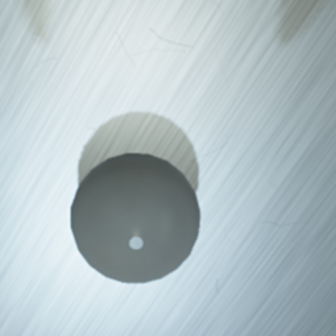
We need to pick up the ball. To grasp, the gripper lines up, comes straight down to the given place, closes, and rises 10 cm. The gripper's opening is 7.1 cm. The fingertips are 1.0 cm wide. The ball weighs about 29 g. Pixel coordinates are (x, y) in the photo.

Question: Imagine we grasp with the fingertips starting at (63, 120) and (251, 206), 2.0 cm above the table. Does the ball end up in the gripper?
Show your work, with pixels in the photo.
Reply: Way in: clear.
The fingers overlap it by 1.8 cm from their tips.
They meet a corner or a slope.
That's too steep for friction to hold.
Answer: No.
